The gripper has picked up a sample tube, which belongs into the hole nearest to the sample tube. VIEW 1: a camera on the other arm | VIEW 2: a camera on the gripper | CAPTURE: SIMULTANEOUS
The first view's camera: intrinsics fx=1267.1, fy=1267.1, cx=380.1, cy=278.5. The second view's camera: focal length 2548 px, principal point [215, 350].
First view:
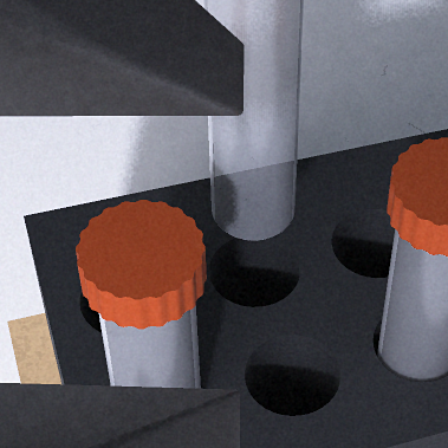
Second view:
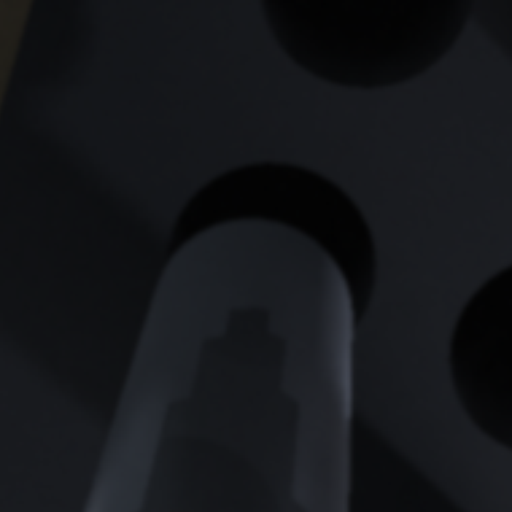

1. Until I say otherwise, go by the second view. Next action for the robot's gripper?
Move the sample tube 1 mm right. Then slide it straight in.
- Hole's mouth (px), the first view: [254, 270]
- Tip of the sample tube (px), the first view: [253, 211]
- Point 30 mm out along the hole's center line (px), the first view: [255, 161]
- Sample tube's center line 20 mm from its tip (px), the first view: [253, 133]
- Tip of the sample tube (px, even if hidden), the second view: [252, 313]
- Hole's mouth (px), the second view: [271, 265]
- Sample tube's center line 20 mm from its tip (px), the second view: [239, 388]
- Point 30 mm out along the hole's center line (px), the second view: [256, 367]
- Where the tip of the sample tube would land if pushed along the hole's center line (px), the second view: [260, 263]
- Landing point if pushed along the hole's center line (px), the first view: [253, 266]
